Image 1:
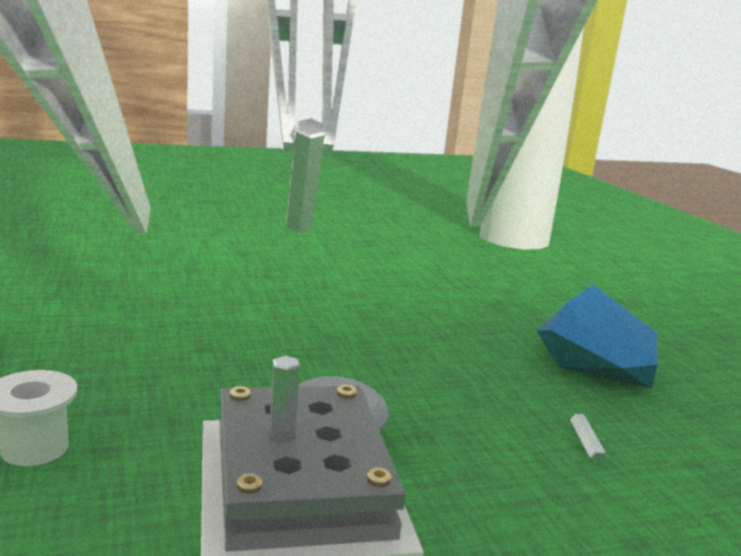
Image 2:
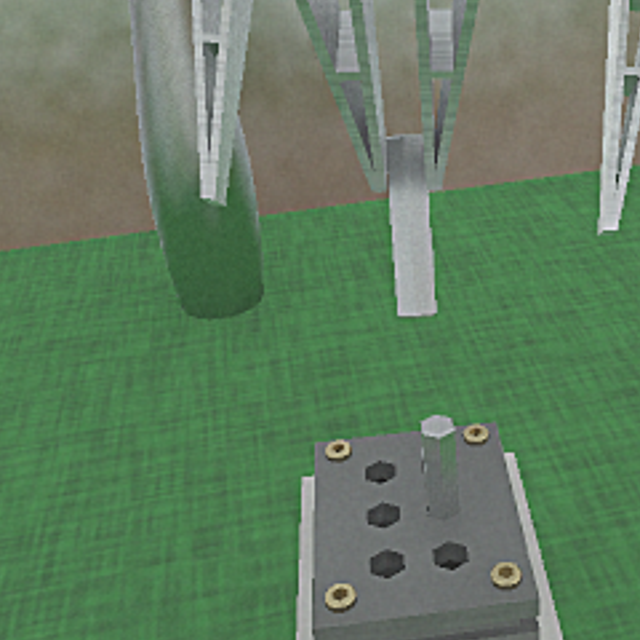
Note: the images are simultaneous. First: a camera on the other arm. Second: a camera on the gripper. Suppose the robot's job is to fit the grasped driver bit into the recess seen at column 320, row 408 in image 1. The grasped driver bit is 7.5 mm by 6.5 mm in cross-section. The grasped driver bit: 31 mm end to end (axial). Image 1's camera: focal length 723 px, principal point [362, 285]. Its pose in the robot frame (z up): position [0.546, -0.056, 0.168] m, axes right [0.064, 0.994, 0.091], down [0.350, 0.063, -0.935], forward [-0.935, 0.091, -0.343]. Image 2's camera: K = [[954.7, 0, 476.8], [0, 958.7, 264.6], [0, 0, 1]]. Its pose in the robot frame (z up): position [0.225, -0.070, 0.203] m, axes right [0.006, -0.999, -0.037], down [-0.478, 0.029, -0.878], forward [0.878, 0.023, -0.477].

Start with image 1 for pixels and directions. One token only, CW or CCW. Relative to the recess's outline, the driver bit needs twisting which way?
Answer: CCW
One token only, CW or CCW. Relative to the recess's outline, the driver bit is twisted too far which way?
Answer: CW
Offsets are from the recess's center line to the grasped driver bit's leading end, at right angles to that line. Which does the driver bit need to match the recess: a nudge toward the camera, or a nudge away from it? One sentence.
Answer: It needs a nudge away from the camera.
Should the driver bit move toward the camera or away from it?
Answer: away
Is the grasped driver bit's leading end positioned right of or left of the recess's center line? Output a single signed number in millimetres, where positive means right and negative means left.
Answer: -10
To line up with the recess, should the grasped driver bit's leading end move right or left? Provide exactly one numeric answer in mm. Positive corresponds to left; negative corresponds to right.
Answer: -10
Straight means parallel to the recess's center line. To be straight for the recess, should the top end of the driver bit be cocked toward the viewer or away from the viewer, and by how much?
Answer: Away from the viewer, 28°
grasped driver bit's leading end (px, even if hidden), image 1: [298, 224]
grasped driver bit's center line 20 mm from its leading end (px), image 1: [306, 164]
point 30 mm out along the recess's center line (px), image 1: [328, 312]
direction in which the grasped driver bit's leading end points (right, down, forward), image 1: [-0.15, 0.66, 0.74]
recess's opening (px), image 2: [386, 563]
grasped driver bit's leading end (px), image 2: [418, 317]
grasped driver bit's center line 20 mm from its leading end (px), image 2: [409, 200]
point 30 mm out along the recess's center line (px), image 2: [373, 443]
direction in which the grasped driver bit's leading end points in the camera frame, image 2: [0.07, 1.00, 0.01]
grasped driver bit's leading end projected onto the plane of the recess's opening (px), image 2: [436, 552]
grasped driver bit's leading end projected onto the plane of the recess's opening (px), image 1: [287, 411]
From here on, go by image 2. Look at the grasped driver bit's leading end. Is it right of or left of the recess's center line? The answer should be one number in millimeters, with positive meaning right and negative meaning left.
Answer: 10
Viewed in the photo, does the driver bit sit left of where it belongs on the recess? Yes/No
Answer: No
